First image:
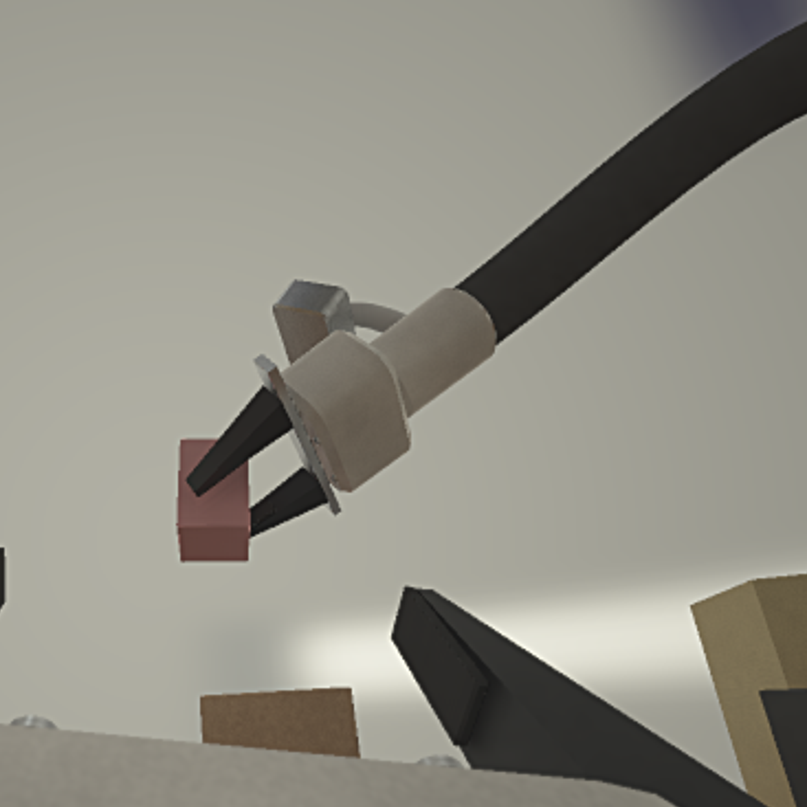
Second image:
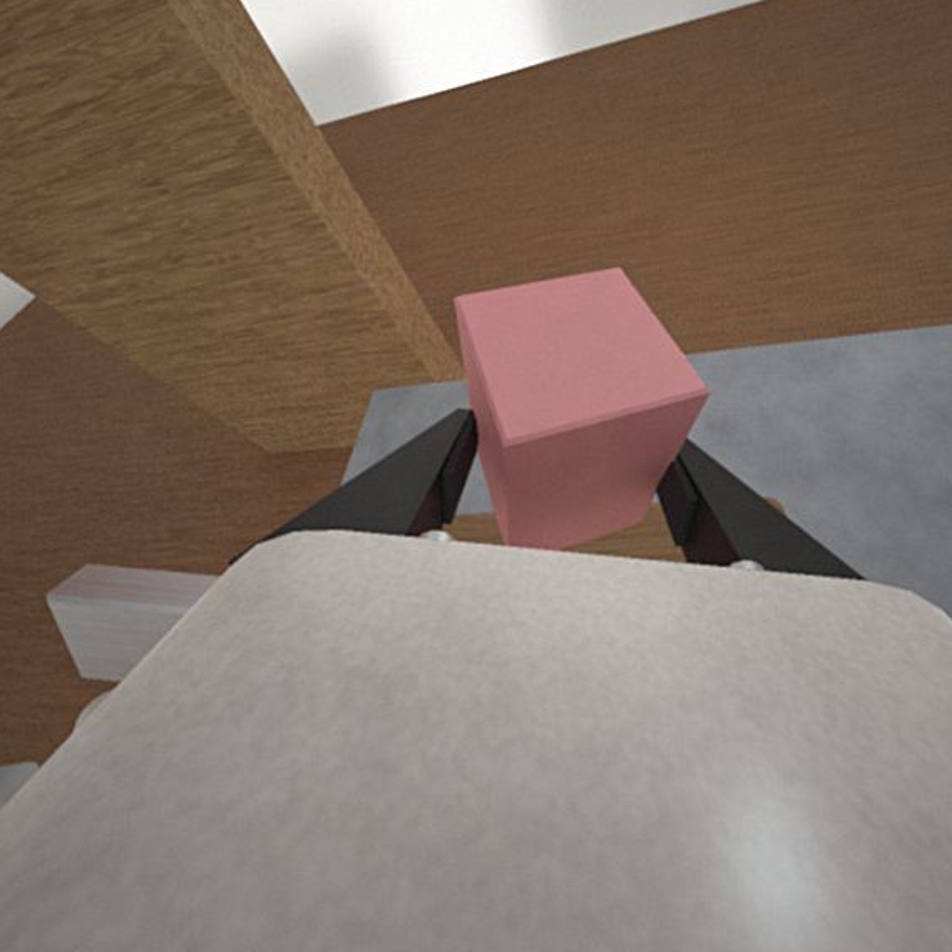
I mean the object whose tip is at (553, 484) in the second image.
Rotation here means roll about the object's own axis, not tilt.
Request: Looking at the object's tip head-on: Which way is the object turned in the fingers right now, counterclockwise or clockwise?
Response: clockwise

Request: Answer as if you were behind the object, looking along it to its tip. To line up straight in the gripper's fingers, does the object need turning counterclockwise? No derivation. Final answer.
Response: no

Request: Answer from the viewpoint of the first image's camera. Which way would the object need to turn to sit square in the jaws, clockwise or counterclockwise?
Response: counterclockwise

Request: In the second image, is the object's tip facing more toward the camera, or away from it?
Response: away
